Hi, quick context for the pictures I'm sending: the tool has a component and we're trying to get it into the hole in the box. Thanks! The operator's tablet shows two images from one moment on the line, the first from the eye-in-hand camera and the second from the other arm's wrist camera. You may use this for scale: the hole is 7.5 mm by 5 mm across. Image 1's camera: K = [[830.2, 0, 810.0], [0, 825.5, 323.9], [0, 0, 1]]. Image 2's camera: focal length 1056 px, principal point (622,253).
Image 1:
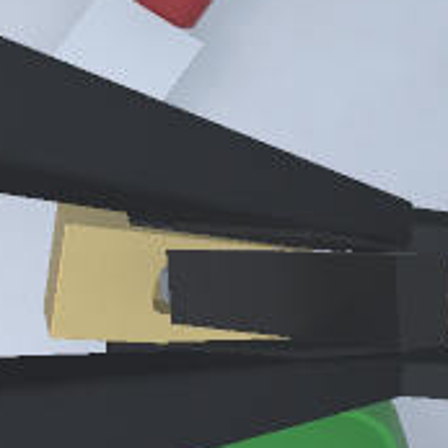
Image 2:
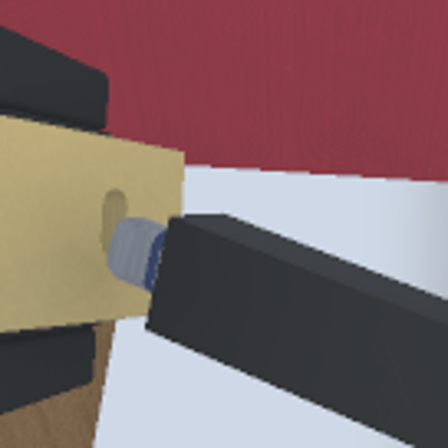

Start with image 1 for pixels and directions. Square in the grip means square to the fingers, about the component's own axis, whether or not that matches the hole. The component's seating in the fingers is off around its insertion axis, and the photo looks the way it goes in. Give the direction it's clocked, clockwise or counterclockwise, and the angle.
counterclockwise, 7°
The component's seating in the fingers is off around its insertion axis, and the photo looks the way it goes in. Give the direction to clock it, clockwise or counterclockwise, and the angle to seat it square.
clockwise, 7°
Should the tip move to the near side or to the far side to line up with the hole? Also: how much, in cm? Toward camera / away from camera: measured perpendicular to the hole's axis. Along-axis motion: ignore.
Far side, 0.2 cm
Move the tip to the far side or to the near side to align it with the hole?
Far side
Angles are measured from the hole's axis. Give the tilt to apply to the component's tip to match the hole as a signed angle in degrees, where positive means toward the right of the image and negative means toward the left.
+19°
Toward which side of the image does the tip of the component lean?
Left
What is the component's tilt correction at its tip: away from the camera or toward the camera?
The tip needs 7° toward the camera.
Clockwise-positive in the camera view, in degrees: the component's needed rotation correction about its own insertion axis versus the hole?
7°
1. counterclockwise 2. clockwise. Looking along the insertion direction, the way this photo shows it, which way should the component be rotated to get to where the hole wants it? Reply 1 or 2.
2
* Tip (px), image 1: (173,284)
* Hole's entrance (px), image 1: (171,294)
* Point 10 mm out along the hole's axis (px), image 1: (181,312)
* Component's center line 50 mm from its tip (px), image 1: (337,295)
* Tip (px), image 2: (124,245)
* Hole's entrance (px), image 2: (114,223)
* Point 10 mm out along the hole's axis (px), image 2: (203,227)
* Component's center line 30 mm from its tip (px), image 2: (354,339)
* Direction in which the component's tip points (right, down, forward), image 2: [-0.90, -0.32, 0.28]
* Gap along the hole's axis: 0.1 cm
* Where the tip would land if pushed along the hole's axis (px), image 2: (114,244)
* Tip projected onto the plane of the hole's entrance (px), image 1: (172,282)
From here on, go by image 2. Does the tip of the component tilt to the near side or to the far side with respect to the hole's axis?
Far side
